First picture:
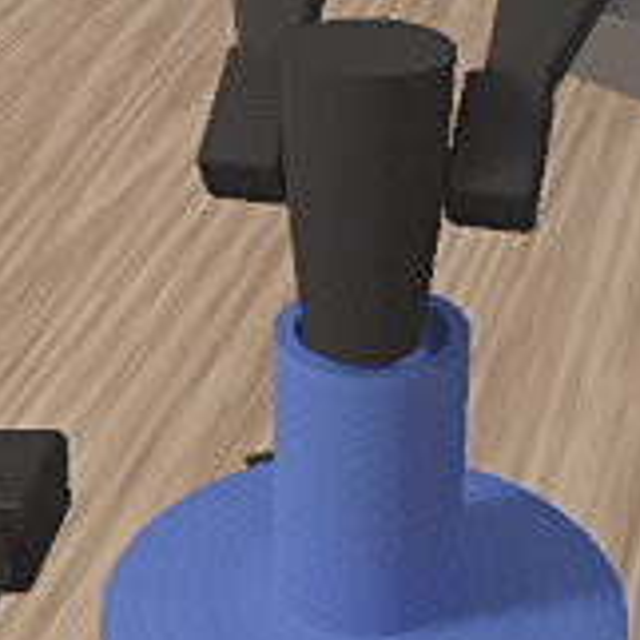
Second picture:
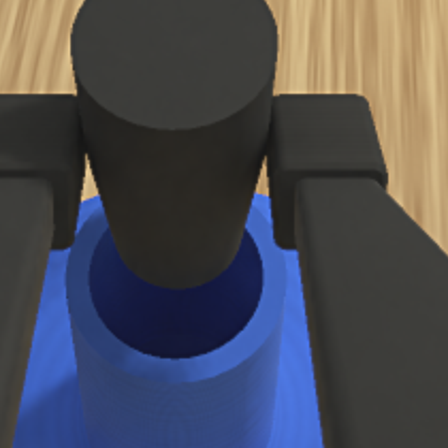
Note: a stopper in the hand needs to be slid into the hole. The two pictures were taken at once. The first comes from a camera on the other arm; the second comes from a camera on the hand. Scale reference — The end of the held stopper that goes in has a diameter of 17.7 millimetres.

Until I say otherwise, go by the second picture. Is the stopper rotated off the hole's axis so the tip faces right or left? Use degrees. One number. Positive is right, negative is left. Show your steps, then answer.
Tip at (177, 229)
30 mm back along its center line: (174, 73)
If it were straight, that would be at (174, 73)
The difference has a component of 0.0 px right
At about 10.78 px/mm, that's 0.0 / 10.78 = 0.0 mm
Its tail end leans asin(0.0 / 30) = 0° that way
Answer: 0
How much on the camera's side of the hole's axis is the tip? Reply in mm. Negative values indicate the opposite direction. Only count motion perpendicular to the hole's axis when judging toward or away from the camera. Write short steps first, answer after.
The second picture: tip at (177, 229), hole at (176, 274)
The first picture: tip at (362, 335), hole at (372, 327)
Let g be the gap along the axis, d the offset away from the second picture's camera, and s the offset to the right in the second picture
s ≈ 0.3 mm
In the second picture it looks 4.7 mm out along the axis: 0.44 g + 0.9 d = 4.7
In the first picture it looks -1.0 mm out along the axis: 0.87 g - 0.48 d + 0.09 s = -1.0
Solving: g = 1.3 mm, d = 4.6 mm
Answer: -4.6
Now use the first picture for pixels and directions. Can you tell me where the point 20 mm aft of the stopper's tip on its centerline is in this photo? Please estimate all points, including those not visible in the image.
(366, 177)
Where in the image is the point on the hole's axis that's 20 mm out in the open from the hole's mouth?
(376, 173)
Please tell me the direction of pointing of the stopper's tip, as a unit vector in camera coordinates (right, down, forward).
[-0.03, 0.91, 0.41]
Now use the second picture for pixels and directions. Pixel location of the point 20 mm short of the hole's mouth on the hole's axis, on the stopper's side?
(174, 179)
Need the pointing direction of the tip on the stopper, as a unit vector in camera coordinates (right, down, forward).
[0.00, 0.66, 0.75]
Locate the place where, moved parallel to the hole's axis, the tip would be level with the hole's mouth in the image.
(178, 235)
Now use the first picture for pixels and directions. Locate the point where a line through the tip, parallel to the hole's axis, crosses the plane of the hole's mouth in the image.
(362, 346)
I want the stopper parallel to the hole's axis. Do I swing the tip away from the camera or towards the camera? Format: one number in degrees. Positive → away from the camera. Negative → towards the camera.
0
